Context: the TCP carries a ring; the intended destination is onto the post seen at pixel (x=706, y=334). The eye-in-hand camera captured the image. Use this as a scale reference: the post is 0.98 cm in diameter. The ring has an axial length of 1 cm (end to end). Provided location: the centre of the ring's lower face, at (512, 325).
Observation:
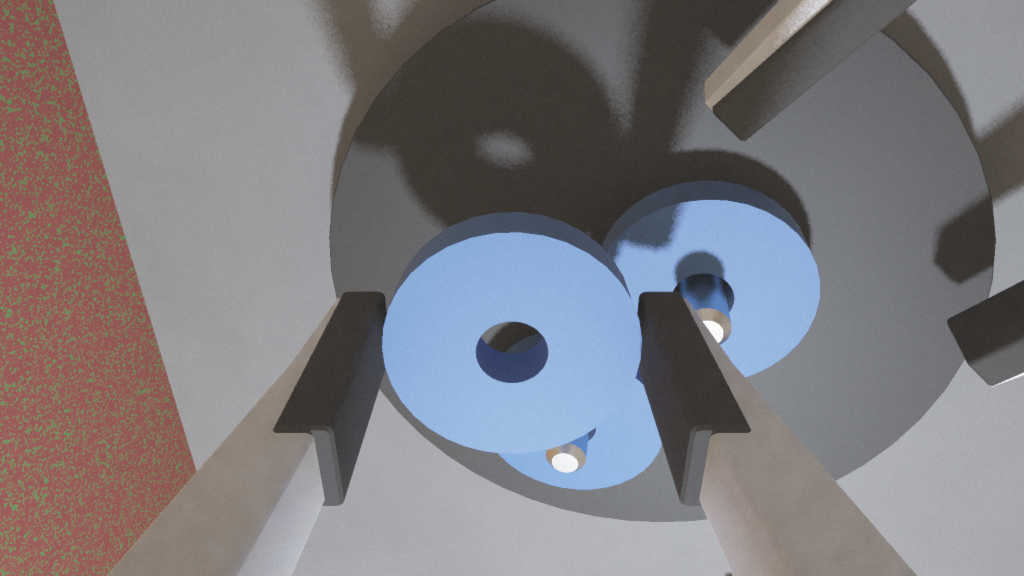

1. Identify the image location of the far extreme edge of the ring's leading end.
(512, 421)
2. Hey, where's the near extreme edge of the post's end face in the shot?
(709, 321)
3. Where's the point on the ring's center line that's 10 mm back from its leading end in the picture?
(512, 352)
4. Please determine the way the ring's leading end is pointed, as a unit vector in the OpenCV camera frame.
[0.00, -0.45, 0.89]
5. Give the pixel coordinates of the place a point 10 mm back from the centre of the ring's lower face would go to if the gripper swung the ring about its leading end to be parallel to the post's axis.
(502, 356)
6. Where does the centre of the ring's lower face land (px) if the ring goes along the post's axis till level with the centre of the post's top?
(519, 301)
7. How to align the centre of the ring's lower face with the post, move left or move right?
right
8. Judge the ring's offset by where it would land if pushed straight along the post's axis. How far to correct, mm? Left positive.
-37.6 mm
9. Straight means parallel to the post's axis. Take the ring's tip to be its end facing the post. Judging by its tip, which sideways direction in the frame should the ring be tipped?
Right
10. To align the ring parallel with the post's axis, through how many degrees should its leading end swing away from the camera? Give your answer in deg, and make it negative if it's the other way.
-6
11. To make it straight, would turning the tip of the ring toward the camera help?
Yes
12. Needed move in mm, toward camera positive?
-3.3 mm
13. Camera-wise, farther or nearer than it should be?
Nearer
